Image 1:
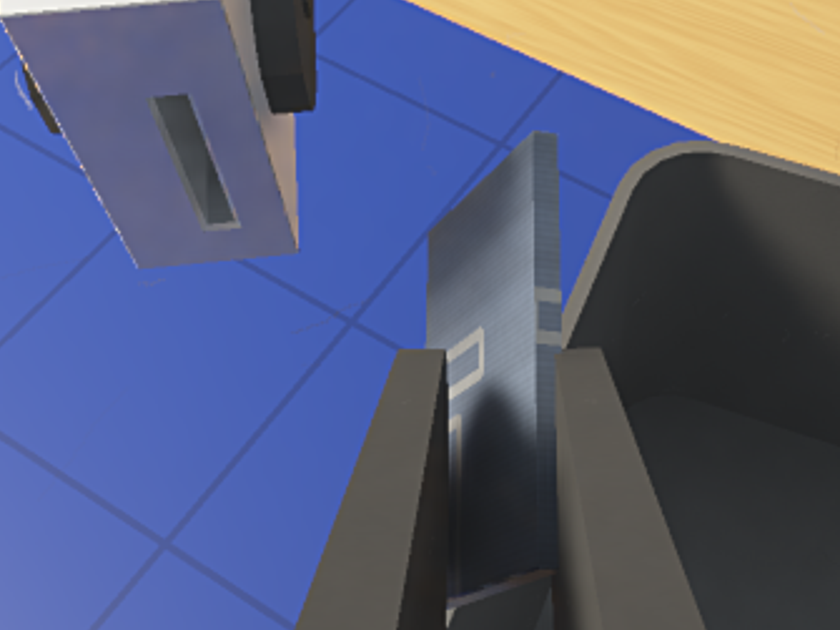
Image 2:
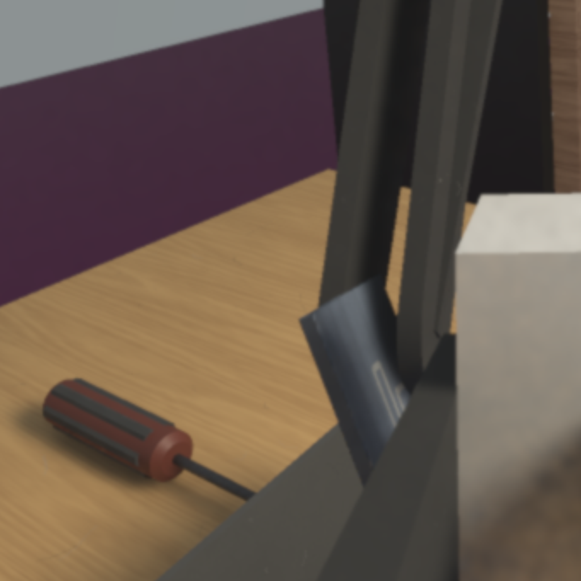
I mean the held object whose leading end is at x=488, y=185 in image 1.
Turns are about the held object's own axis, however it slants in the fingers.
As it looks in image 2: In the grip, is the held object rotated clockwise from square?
no
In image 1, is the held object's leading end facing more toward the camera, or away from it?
away
